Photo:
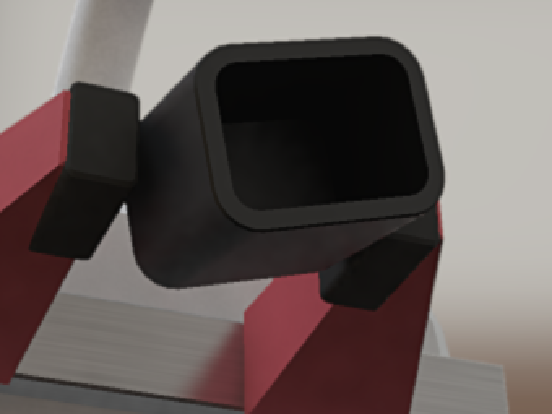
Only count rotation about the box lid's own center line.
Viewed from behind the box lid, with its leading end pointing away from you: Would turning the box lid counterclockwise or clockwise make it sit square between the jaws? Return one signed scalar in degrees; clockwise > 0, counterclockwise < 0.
-16.0

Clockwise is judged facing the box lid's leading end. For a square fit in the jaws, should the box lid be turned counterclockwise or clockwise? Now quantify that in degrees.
clockwise, 16.0 deg
